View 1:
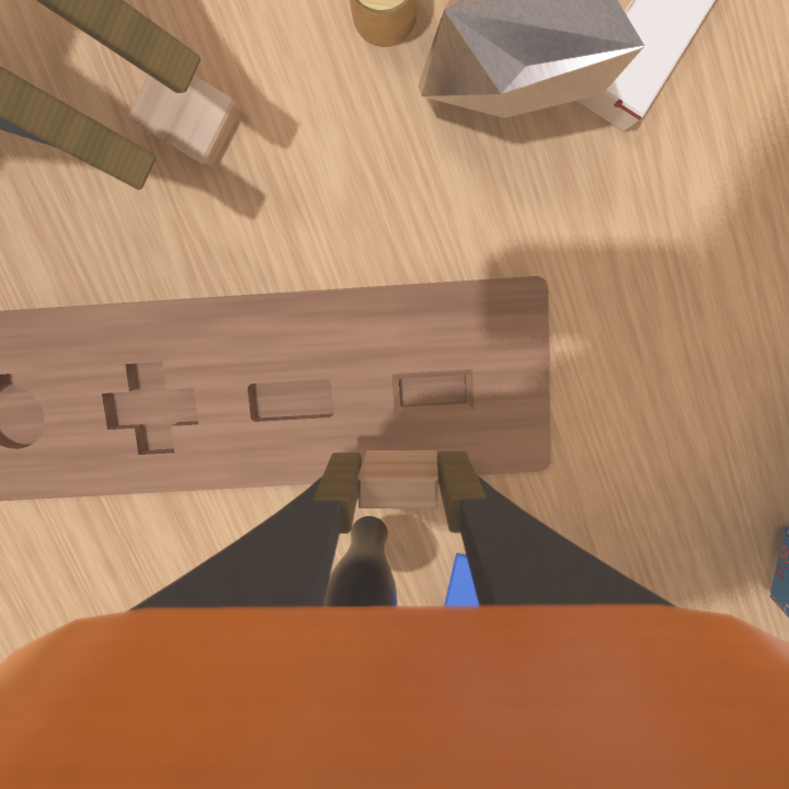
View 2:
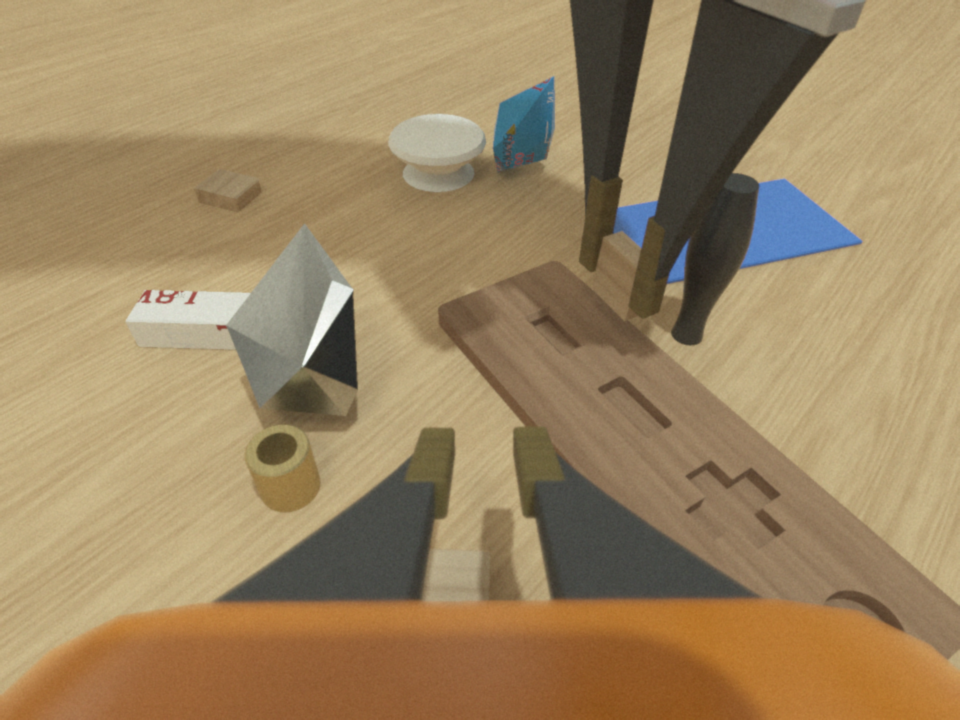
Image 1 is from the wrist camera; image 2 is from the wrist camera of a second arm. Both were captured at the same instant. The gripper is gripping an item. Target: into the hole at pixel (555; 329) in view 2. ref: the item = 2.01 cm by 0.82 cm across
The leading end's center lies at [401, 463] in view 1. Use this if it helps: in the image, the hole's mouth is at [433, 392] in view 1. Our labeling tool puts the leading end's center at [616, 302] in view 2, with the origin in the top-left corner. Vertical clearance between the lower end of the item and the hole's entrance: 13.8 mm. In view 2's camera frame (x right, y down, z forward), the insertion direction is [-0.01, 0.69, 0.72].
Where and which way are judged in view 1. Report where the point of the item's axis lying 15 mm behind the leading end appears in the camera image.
[399, 480]

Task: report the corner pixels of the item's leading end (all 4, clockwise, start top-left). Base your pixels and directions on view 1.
[370, 452], [433, 452], [433, 474], [370, 473]

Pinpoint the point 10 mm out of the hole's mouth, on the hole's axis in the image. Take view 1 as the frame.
[434, 398]

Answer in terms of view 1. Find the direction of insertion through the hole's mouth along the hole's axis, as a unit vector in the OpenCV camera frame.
[0.02, -0.17, 0.98]

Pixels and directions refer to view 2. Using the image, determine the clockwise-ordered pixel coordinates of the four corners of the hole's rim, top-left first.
[530, 318], [549, 310], [582, 341], [563, 350]

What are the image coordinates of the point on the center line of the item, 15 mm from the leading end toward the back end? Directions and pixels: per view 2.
[624, 271]

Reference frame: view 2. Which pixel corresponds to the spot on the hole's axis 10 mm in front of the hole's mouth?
[558, 310]

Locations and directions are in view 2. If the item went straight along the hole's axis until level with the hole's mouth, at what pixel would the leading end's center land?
[610, 329]

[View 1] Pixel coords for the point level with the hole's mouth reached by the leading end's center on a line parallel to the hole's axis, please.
[402, 450]

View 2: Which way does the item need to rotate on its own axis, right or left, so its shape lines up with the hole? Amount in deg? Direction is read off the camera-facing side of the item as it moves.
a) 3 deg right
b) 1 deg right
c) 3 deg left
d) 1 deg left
a

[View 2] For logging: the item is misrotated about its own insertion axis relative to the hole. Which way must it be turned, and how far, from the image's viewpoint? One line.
counterclockwise 3 degrees

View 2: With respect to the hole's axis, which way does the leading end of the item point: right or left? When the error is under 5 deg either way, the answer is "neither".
neither

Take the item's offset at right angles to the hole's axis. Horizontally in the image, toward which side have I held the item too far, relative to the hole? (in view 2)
The right.

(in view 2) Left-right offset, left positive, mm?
-20 mm

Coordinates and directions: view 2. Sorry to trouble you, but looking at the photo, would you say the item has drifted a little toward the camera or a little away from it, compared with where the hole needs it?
away

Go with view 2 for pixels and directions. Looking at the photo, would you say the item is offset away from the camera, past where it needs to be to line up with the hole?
Yes
